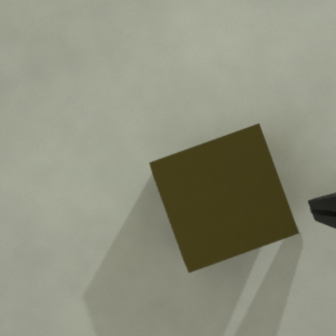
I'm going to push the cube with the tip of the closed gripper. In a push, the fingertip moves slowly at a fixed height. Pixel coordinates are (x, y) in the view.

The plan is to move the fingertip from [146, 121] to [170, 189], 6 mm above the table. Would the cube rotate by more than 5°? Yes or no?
Yes
